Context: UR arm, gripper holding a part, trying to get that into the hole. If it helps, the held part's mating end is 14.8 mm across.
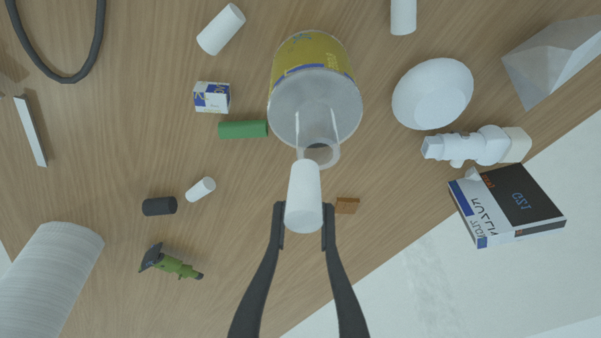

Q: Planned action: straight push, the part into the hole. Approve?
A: Not yet. Swing the part's tail end 3° right, pivoting on its tip. Shift the part 7.0 mm right and 1.2 mm to the far side. Then slide it straight in.
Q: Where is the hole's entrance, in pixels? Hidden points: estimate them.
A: [318, 154]
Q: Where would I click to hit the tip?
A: [305, 169]
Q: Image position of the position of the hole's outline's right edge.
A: [333, 153]
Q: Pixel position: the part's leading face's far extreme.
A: [306, 178]
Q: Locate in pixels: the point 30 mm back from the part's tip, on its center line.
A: [303, 220]
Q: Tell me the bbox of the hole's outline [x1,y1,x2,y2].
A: [303, 142, 333, 165]
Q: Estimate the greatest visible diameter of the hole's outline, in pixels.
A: 31 px
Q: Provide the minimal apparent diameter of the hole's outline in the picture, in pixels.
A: 22 px
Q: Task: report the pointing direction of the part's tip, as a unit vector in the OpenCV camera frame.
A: [0.04, -0.69, 0.73]
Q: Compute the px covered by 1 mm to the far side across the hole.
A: 1.5
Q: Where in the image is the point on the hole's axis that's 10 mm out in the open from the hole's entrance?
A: [319, 168]
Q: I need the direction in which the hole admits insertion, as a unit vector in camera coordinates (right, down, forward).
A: [-0.02, -0.71, 0.71]
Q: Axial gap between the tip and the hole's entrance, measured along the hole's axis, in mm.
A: 11.0 mm
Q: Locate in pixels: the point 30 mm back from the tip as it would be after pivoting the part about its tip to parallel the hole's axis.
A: [307, 221]
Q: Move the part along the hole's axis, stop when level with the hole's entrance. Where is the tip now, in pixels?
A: [304, 153]
